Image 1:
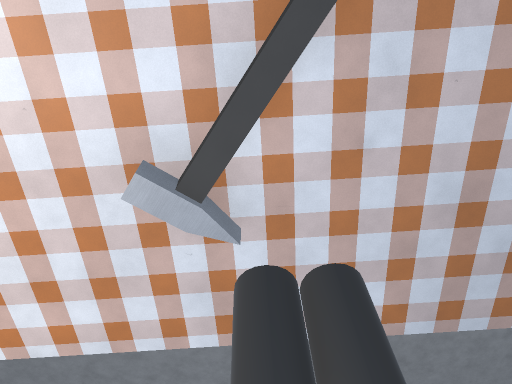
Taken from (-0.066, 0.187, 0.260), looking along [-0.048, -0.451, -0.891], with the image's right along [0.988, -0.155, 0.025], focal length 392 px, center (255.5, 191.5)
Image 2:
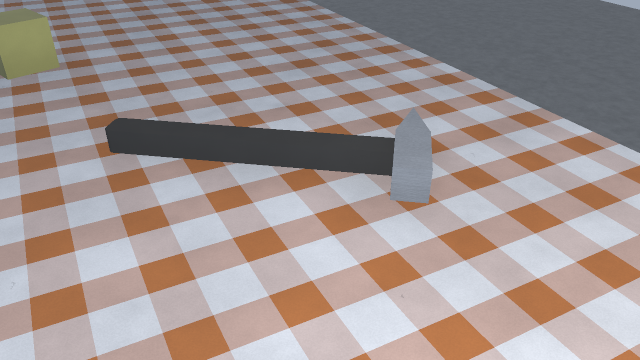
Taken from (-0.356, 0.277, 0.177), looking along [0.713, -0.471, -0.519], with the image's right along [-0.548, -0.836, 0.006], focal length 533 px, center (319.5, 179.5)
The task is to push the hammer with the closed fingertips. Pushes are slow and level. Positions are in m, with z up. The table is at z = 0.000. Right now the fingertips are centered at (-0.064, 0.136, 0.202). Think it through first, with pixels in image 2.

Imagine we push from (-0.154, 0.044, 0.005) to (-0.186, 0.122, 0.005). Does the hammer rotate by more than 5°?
Center of mass: (389, 155)
Path: (449, 169) to (385, 235)
Looking along the push, its line passes 0.036 m left of the center of mass.
Pushing on the left turns it clockwise.
Answer: Yes.
